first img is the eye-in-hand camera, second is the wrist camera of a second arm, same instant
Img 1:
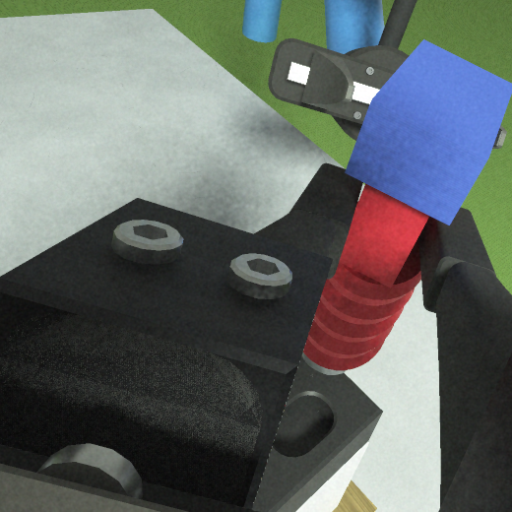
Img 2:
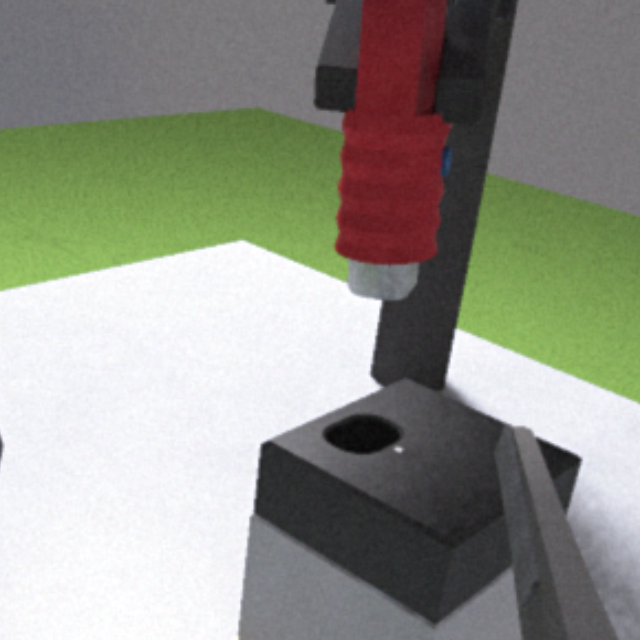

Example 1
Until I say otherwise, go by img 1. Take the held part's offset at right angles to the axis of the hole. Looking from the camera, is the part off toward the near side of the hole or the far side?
Far side
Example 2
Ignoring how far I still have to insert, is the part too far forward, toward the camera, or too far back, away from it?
It's too far back.
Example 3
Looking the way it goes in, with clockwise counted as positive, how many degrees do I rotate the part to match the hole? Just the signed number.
+23
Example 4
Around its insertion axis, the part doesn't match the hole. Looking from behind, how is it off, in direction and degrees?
Counter-clockwise by 23°
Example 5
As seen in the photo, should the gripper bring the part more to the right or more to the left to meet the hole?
It should bring it more to the left.
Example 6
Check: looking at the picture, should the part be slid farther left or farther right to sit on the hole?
Farther left
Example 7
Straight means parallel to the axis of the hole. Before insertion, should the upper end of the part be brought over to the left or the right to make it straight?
left
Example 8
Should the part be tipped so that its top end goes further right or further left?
left
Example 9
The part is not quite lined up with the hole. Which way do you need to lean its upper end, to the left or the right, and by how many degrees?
To the left, 4°
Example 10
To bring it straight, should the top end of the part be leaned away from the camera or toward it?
Lean it 2 degrees away from the camera.
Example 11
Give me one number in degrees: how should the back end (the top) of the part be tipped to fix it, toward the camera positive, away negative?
-2°
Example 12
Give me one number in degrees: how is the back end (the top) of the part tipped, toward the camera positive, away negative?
+2°
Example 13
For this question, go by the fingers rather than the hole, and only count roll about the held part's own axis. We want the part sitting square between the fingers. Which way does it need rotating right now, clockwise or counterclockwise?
It needs rotating counterclockwise, by 10°.
